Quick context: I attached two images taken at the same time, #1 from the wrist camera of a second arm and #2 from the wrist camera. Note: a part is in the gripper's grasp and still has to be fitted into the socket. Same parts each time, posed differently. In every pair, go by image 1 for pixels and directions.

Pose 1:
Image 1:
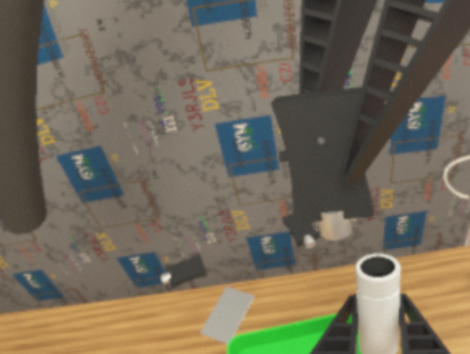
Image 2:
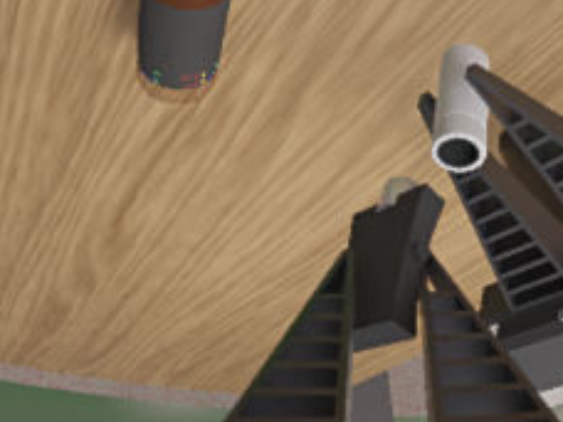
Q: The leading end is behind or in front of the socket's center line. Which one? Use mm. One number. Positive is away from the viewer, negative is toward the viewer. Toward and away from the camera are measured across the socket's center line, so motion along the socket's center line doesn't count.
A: 6.7
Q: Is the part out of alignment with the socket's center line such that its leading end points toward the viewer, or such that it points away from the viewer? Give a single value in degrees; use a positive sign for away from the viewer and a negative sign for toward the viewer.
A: -3
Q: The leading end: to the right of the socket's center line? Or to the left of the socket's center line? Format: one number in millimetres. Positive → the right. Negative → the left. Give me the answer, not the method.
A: -13.7
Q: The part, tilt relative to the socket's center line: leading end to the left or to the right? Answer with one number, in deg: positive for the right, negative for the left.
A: 4
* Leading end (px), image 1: [336, 232]
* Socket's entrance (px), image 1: [377, 266]

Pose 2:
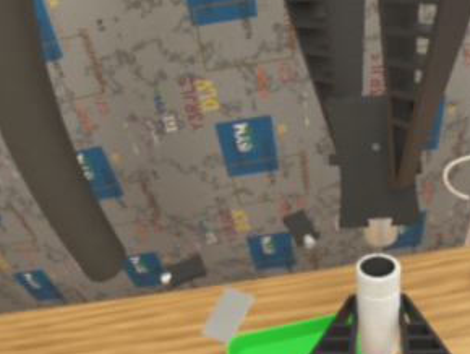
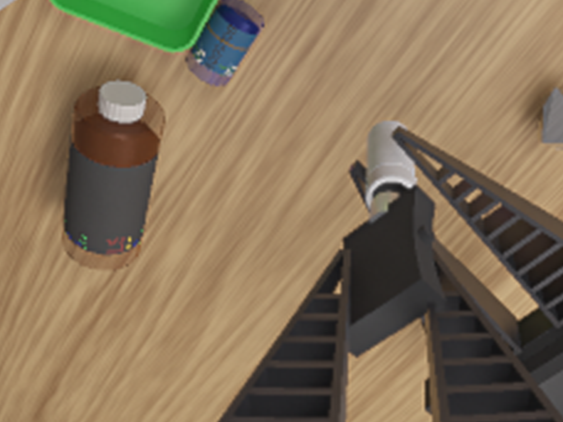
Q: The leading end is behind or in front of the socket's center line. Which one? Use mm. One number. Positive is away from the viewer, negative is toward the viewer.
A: 3.1
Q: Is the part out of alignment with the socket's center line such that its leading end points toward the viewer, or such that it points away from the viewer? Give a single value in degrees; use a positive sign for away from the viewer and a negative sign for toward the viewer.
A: 0
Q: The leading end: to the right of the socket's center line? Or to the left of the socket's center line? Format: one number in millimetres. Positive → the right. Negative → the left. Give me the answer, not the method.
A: 1.2
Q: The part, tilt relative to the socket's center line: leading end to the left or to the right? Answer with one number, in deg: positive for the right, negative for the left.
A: 2
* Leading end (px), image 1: [380, 237]
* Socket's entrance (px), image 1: [377, 266]
